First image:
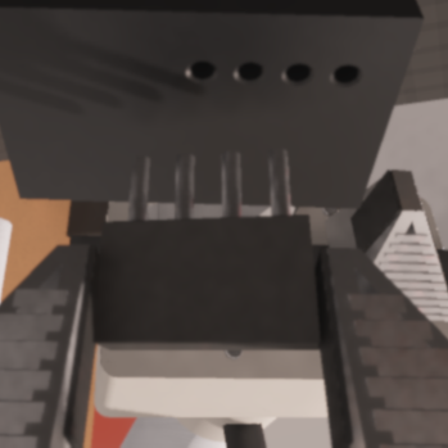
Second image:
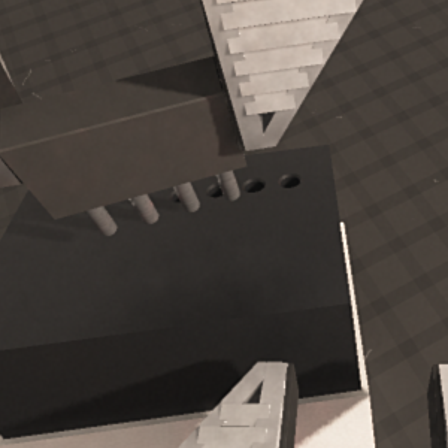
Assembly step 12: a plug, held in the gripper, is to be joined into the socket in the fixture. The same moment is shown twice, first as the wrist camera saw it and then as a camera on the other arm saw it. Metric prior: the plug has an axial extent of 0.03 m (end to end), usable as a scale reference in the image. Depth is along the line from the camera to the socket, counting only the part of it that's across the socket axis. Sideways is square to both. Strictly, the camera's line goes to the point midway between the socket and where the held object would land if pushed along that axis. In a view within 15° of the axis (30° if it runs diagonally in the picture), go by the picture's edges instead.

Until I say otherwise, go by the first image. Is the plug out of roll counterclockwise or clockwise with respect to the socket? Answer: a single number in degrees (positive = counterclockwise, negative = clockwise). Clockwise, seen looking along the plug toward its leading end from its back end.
11
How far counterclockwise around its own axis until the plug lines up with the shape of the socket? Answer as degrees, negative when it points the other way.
-11
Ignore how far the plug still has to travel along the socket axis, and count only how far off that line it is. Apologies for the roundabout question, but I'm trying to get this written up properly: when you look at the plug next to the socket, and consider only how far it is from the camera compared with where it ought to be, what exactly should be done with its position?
Move it closer to the camera
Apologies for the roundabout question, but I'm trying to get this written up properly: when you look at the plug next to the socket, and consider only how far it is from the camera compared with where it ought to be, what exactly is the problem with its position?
It's too far from the camera
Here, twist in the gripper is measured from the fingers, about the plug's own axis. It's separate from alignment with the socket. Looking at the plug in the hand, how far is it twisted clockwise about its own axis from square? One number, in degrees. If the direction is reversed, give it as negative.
-9
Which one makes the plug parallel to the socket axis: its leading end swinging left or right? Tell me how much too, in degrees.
Left, 1 deg
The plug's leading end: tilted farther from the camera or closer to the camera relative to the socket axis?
Closer
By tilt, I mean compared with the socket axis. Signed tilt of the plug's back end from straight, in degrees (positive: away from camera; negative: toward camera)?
+17°
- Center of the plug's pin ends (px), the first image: [207, 155]
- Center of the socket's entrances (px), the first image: [274, 74]
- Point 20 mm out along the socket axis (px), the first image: [285, 169]
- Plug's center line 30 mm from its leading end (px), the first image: [207, 343]
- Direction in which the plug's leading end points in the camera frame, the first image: [0.02, -0.86, 0.52]
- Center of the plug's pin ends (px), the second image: [171, 211]
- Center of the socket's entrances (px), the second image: [235, 187]
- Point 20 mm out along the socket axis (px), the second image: [215, 108]
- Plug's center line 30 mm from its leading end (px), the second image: [112, 102]
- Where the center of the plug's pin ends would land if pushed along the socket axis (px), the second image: [179, 235]
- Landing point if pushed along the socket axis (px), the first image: [207, 128]
